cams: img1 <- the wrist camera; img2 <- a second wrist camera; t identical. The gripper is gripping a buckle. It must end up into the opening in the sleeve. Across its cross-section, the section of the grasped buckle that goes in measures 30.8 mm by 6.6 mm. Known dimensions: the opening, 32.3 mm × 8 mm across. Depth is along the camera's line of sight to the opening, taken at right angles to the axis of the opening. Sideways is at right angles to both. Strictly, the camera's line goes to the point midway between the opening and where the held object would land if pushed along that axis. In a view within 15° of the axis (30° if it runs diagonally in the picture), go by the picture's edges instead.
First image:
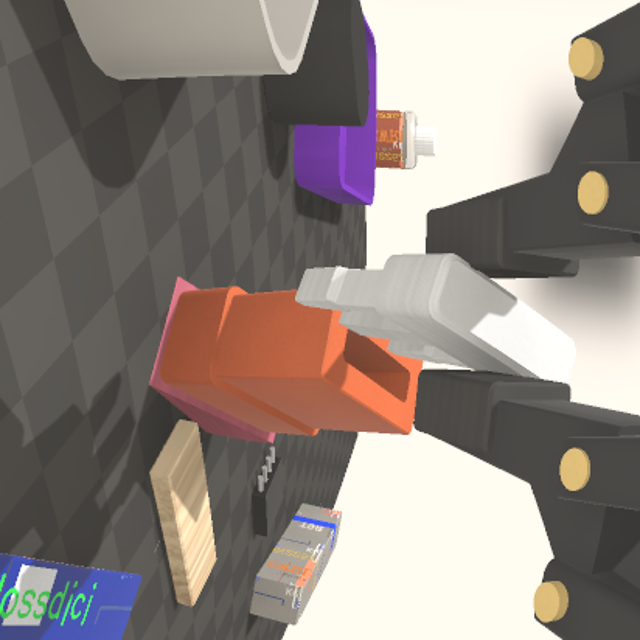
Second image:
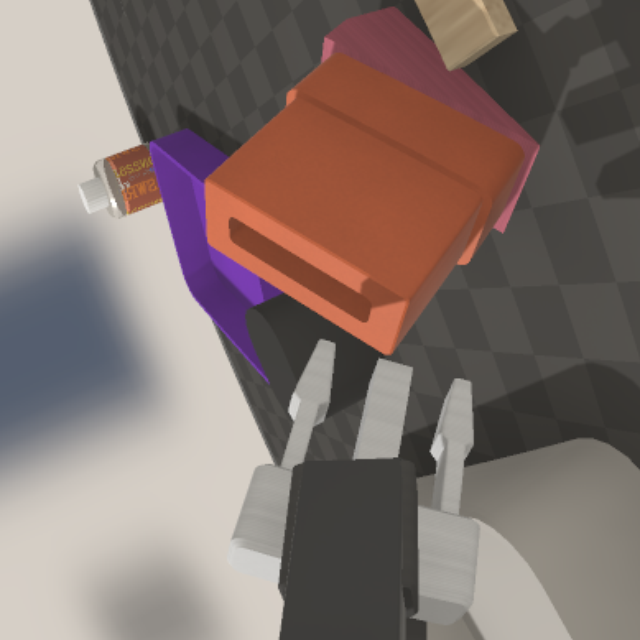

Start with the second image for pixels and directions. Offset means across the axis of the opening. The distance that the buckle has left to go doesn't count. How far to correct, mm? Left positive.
25 mm
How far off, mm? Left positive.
-25 mm
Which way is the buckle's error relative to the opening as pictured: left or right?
Right
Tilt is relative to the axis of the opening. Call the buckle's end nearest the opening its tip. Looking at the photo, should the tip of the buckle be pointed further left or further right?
It should be pointed further right.
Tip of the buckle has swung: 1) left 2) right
1
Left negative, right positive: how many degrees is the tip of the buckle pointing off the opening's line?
-15.7°
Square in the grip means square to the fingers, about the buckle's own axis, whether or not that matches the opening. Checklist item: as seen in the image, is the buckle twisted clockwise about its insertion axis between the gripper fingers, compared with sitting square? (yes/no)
Yes
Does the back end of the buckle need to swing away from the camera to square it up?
Yes
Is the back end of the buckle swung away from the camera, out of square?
No
